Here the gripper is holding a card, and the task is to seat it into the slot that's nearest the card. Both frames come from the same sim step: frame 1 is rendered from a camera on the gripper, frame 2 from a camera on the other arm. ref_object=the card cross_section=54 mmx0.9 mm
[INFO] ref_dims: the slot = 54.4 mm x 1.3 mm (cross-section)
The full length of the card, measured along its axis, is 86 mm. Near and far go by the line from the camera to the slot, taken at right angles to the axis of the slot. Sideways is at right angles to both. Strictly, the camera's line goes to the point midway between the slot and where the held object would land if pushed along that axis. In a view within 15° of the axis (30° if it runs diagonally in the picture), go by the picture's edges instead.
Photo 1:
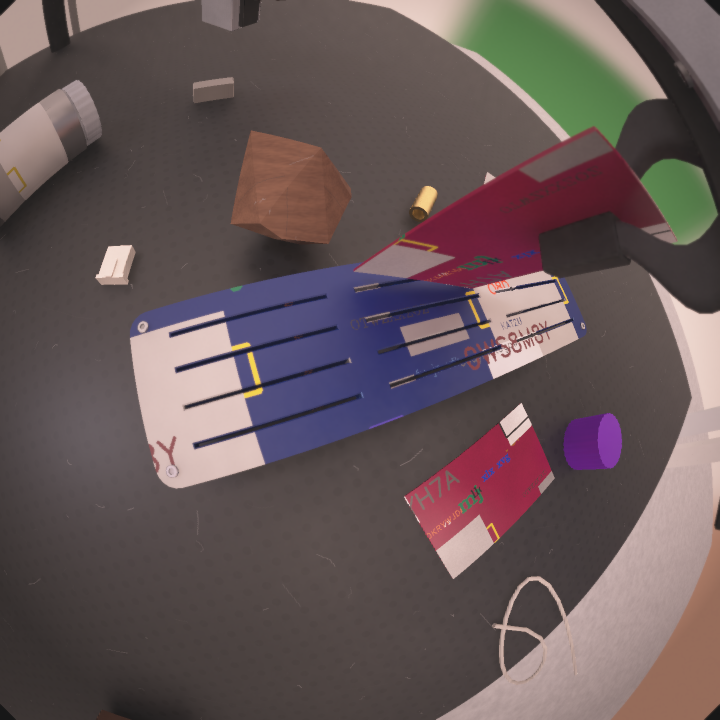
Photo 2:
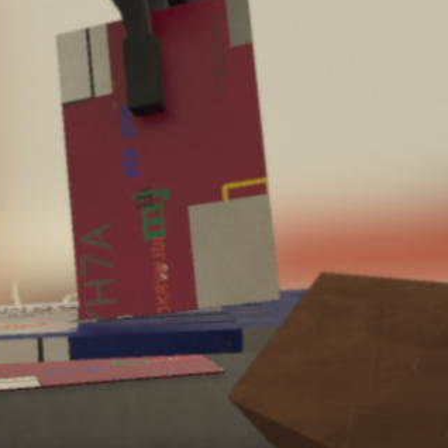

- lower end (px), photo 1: (419, 279)
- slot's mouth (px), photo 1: (418, 278)
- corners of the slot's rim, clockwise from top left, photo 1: (357, 287), (466, 270), (467, 272), (358, 290)
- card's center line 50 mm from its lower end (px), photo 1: (524, 240)
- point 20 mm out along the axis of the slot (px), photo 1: (443, 250)
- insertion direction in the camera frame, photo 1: [-0.27, 0.27, 0.93]
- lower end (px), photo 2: (176, 312)
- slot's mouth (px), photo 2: (170, 324)
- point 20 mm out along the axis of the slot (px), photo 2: (167, 251)
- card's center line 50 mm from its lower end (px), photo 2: (159, 136)
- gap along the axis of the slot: 3.0 mm
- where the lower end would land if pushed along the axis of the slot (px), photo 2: (176, 322)
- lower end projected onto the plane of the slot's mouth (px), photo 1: (416, 282)

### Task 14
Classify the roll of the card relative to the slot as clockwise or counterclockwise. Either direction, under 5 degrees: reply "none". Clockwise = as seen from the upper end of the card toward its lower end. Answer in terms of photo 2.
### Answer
clockwise

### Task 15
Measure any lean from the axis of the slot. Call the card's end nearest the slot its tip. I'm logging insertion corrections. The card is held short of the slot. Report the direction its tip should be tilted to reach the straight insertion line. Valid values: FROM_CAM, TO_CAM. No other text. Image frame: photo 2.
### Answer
FROM_CAM

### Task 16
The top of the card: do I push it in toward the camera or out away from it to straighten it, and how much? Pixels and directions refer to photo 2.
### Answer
In toward the camera, 16.6 degrees

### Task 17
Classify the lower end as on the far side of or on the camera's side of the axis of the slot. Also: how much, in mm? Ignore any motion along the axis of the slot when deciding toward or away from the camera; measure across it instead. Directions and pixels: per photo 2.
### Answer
far side, 1.8 mm

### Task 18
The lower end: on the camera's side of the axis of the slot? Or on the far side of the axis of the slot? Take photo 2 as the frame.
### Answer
far side

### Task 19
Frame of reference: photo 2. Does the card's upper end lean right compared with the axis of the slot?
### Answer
no

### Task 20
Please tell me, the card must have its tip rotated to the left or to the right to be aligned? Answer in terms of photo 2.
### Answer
To the left.

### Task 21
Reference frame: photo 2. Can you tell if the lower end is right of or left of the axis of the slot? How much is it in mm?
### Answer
right, 1.7 mm

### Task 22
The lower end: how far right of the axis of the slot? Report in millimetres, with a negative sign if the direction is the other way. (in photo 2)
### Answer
1.7
